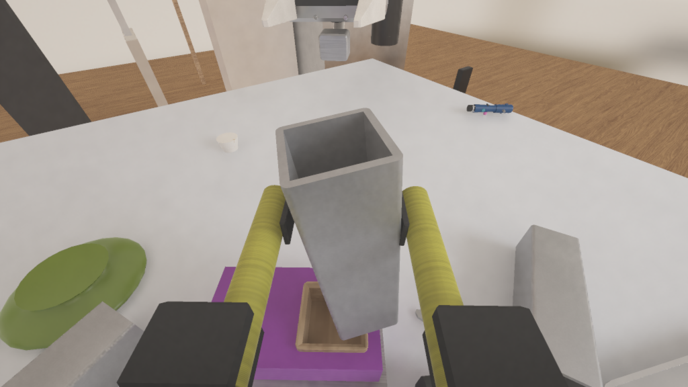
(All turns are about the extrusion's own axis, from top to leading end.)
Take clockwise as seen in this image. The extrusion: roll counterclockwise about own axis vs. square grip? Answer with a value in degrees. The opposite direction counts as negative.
14.2
